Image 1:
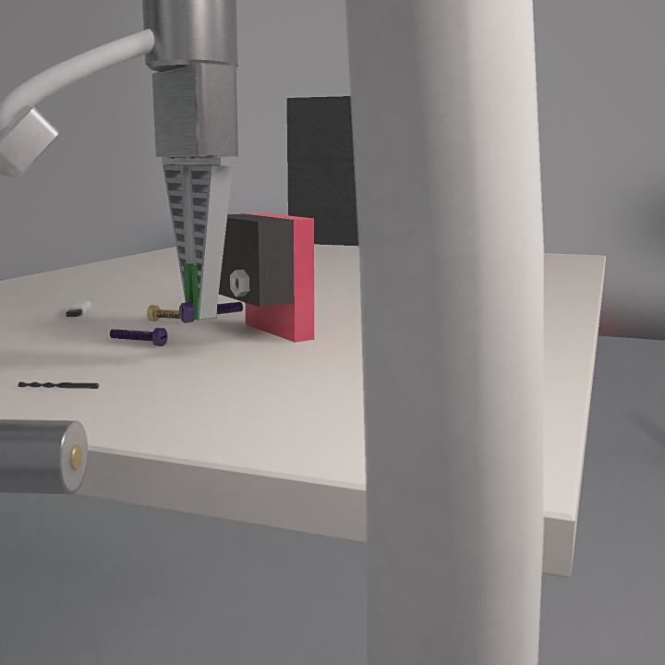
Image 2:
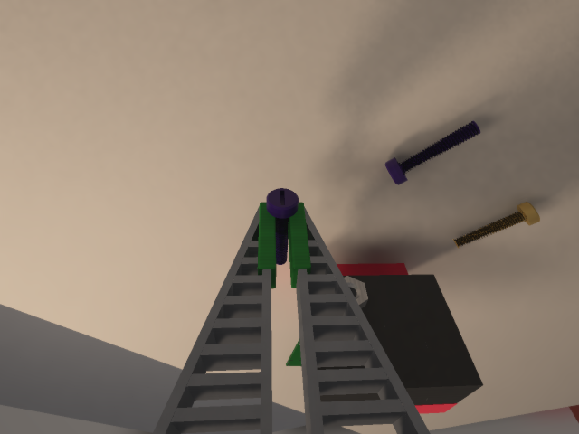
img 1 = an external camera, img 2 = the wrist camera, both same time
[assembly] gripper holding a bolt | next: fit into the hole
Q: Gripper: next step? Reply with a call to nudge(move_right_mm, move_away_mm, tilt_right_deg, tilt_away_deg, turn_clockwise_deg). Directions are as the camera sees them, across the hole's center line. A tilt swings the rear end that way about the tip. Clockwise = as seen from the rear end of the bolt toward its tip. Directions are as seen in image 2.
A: nudge(43.7, 0.3, 0, 0, 0)
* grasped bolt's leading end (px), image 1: (241, 306)
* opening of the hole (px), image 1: (235, 283)
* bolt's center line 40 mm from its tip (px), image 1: (192, 312)
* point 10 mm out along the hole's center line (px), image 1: (224, 284)
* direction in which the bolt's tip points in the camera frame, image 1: [0.83, -0.12, 0.55]
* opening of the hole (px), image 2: (350, 291)
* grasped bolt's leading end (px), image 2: (280, 259)
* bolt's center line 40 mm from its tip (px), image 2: (282, 209)
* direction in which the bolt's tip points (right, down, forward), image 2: [-0.04, 0.71, 0.70]
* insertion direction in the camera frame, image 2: [-0.04, 0.71, 0.70]
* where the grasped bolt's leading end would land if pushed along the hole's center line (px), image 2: (279, 276)
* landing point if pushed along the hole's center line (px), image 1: (260, 304)
